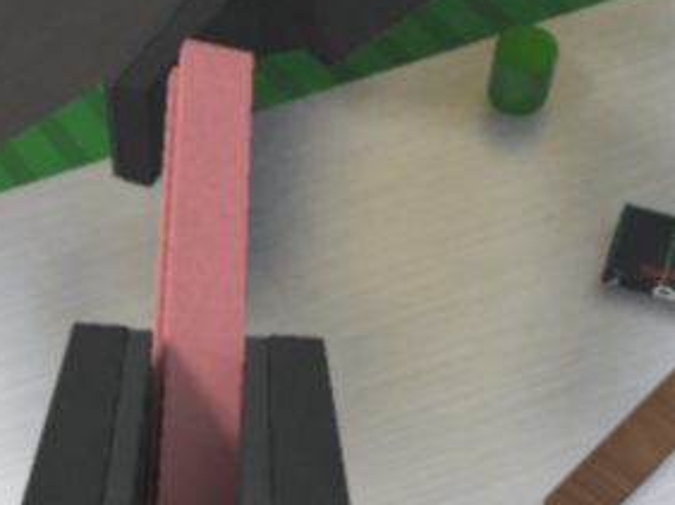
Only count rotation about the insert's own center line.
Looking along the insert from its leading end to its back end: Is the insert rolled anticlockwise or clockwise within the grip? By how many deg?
14.0° anticlockwise
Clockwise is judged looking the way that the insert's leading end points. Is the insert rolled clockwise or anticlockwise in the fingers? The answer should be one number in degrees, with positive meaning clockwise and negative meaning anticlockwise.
14.0
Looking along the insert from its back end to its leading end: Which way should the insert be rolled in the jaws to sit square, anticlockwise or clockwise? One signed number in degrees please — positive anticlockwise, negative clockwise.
14.0
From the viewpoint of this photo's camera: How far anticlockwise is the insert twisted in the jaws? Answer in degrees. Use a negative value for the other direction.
-14.0
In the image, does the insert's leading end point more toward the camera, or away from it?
Away
